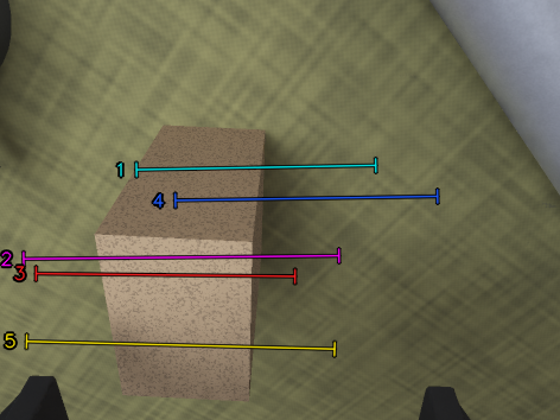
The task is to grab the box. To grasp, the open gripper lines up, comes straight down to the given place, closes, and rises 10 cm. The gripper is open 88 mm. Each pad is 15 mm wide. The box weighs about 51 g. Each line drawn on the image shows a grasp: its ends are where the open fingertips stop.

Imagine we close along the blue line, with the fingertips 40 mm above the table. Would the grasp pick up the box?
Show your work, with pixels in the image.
Open fingertips: [175, 200] and [437, 196]
Way in: a finger hits the box at [139, 245].
Answer: No.
